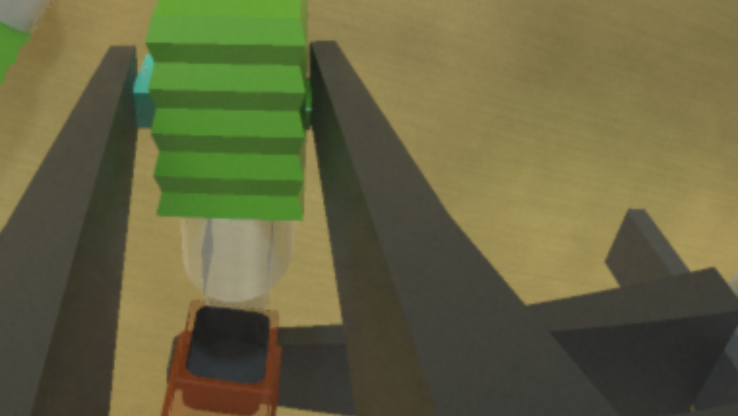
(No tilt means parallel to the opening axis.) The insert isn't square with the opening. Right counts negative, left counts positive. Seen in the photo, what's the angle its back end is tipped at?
7°
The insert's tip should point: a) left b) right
a
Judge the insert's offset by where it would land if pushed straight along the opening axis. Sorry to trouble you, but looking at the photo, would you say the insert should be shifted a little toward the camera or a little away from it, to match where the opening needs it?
toward
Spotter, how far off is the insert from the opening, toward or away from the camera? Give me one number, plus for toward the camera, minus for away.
-9.1 mm
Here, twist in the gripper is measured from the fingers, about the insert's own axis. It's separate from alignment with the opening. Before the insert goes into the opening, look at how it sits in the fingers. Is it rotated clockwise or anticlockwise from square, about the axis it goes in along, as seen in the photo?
It's rotated clockwise from square.
